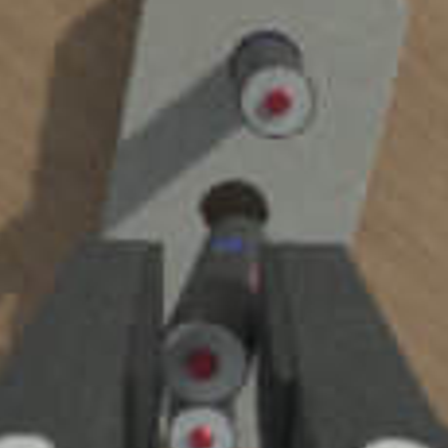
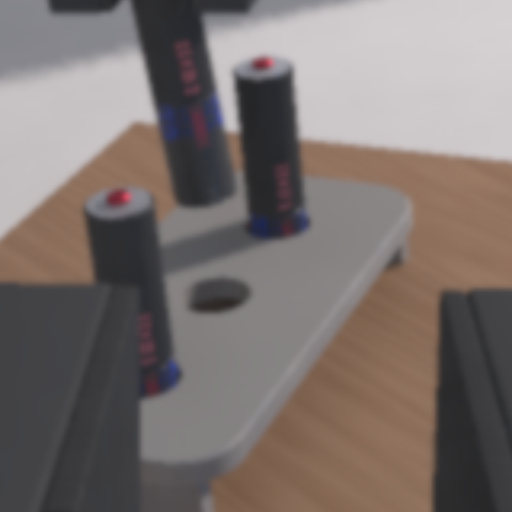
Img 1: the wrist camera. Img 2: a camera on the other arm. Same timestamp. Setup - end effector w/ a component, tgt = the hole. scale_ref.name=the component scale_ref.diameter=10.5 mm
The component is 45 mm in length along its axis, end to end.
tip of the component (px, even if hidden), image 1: (238, 248)
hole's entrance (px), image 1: (233, 212)
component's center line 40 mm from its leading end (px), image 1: (207, 348)
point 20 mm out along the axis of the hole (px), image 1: (235, 252)
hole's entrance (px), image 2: (215, 295)
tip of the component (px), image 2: (206, 196)
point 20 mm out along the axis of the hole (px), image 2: (203, 187)
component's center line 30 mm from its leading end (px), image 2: (168, 20)
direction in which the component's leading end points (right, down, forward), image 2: [0.18, 0.92, 0.36]
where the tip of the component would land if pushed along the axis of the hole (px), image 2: (217, 294)
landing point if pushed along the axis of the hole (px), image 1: (235, 212)
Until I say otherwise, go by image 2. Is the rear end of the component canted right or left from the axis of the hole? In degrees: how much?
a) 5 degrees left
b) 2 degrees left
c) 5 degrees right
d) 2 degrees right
a
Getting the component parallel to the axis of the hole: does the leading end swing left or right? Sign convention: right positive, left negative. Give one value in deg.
-5
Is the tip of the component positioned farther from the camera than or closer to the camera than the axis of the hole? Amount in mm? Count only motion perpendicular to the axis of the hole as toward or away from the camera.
0.0 mm
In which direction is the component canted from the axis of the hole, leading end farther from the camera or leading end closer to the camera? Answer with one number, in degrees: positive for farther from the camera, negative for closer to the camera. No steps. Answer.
-5
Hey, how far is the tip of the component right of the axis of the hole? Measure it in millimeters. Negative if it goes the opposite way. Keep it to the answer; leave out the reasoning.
0.4
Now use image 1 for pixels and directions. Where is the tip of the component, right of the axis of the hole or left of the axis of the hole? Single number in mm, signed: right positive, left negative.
0.4
